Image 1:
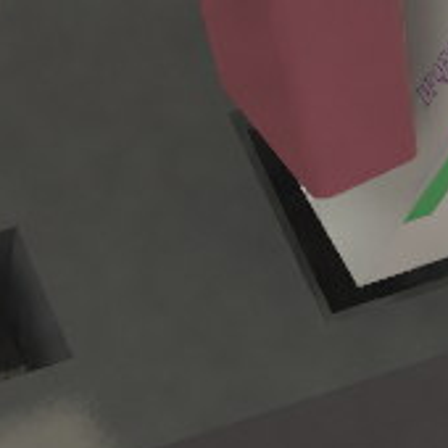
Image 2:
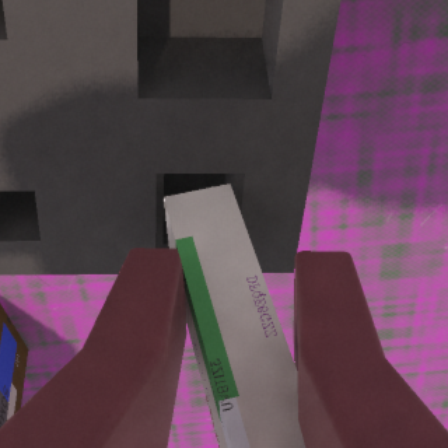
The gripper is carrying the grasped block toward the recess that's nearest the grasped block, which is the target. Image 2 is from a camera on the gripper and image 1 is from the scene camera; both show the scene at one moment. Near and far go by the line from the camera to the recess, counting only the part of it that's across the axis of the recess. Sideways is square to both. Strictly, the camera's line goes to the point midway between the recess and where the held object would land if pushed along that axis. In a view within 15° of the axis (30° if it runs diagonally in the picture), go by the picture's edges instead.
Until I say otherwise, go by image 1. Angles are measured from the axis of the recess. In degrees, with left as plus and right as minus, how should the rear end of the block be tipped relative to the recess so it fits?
+8°
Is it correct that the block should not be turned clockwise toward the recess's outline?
No
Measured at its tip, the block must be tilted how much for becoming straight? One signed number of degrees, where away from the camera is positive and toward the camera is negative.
+7°
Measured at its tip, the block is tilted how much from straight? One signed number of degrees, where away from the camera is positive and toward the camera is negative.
-7°
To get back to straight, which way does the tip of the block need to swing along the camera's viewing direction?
Away from the camera
